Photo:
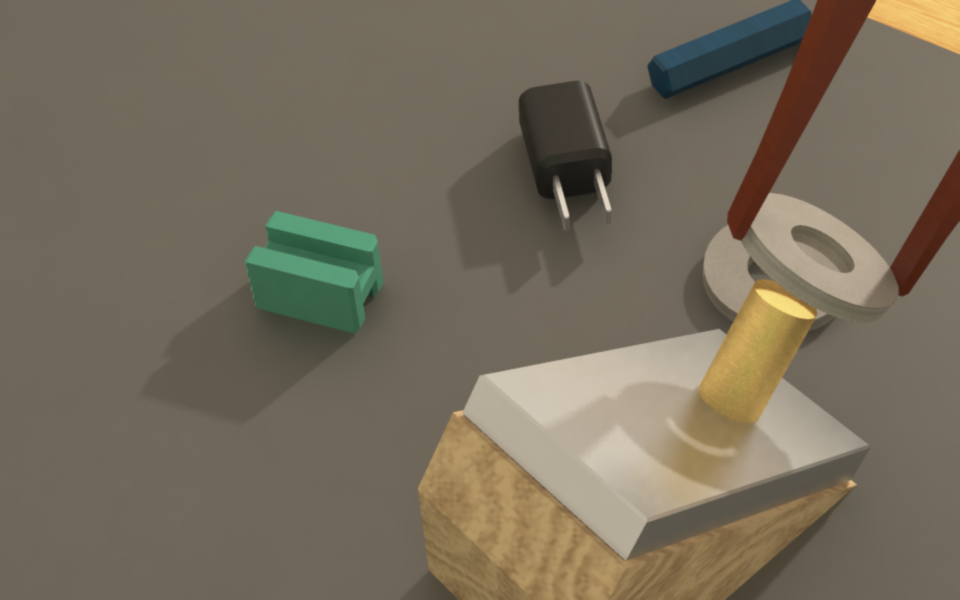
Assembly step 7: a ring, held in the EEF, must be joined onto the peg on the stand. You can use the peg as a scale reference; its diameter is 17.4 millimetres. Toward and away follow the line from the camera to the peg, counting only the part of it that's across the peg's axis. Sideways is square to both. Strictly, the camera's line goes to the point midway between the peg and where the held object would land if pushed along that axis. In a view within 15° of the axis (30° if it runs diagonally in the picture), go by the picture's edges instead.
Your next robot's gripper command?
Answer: Swing the ring's tail end 6° left and 4° away from the camera, pivoting on its leading end. Move the ring 1.6 mm left and 2.8 mm toward the camera. Then slide it straight on.
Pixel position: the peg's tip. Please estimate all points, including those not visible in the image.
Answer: (785,298)
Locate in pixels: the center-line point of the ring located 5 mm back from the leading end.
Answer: (822,248)
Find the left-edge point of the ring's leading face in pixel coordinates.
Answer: (738,216)
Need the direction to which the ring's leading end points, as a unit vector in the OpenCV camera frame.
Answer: [-0.44, 0.74, 0.51]
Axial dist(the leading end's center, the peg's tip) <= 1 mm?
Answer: No
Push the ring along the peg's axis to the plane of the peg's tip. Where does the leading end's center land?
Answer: (793,298)
